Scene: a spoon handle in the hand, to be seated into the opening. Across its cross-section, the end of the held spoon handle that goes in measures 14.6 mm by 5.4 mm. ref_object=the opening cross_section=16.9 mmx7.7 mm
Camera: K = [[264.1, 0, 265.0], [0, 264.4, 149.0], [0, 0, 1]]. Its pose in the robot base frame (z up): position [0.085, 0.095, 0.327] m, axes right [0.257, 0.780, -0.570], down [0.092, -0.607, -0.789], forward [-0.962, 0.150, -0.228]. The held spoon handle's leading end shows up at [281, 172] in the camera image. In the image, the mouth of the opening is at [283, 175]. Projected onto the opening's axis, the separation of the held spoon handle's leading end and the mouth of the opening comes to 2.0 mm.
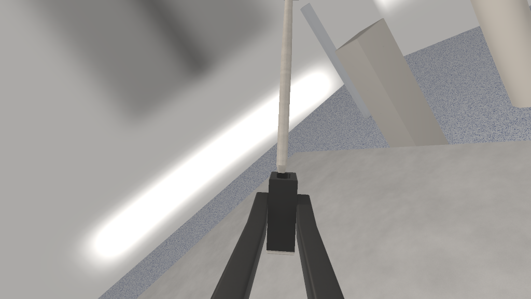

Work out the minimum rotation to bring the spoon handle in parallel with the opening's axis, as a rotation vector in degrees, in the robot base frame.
[2, 5, -4]
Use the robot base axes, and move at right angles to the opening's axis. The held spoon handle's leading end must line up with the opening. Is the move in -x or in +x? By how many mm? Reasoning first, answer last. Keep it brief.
Move right ≈ 1.1 mm, along [0.33, 0.74, -0.58]
Move away from the camera ≈ 2.1 mm, along [-0.95, 0.26, -0.20]
x: 1.1 × 0.33 + 2.1 × -0.95 = -1.6 mm
So: -x, 1.6 mm
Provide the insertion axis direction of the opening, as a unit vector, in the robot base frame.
[0.00, -0.62, -0.79]
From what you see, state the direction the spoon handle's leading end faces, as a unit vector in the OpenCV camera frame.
[-0.04, 1.00, -0.02]
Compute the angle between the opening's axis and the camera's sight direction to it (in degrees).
80 degrees
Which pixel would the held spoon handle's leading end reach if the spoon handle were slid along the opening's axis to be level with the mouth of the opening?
[281, 176]
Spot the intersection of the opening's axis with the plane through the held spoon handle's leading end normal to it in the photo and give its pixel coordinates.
[283, 171]
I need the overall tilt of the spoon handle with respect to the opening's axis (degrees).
6 degrees
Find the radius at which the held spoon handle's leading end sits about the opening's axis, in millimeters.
2.4 mm
